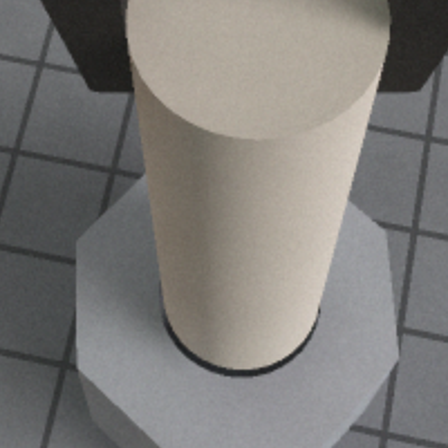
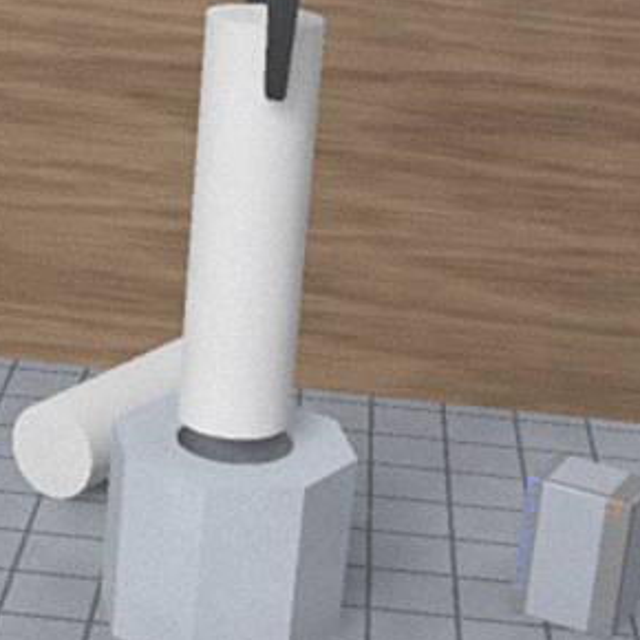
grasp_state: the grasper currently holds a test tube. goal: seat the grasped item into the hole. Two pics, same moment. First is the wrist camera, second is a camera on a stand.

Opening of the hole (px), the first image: (239, 297)
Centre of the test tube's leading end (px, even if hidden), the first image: (241, 294)
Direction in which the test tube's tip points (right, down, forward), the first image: [0.05, 0.39, 0.92]
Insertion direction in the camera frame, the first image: [0.02, 0.39, 0.92]
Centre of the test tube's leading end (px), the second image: (233, 421)
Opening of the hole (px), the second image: (235, 440)
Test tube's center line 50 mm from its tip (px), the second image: (248, 234)
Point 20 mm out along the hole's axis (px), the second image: (241, 368)
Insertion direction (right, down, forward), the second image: [-0.09, 0.94, 0.32]
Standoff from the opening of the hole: 5.3 mm
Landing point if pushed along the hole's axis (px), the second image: (231, 440)
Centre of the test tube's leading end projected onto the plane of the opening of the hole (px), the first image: (239, 302)
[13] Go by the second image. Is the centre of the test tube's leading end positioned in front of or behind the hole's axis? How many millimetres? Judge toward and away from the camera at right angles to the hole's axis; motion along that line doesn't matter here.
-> In front, 0.2 mm
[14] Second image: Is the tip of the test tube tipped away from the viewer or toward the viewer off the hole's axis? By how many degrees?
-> Toward, 2 degrees
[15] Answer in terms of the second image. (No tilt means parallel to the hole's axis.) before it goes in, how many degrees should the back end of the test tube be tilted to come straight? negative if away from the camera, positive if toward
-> +2°
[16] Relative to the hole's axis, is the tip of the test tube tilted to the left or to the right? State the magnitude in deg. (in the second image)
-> Right, 1 degree
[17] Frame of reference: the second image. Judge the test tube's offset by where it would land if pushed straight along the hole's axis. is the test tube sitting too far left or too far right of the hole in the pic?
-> too far left
